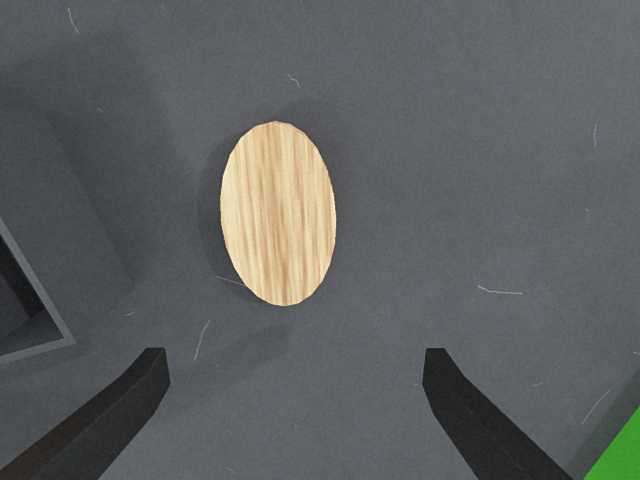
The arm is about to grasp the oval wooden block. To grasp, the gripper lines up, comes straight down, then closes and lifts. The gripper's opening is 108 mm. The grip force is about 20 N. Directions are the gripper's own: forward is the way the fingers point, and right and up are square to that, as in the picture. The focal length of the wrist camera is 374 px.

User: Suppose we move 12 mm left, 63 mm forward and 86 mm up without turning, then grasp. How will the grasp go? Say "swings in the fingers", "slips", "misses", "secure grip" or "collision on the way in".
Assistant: secure grip

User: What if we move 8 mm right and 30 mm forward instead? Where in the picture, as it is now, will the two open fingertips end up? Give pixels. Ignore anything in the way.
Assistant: (207, 328) and (424, 328)

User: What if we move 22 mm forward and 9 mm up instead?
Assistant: (183, 319) and (413, 319)

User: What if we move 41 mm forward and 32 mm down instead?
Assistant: (204, 366) and (398, 366)

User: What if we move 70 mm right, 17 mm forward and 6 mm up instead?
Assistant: (333, 333) and (568, 333)

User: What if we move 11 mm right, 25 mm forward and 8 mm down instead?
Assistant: (211, 347) and (430, 348)

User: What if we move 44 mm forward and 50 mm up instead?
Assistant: (189, 222) and (409, 223)

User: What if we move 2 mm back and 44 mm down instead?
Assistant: (178, 450) and (416, 450)
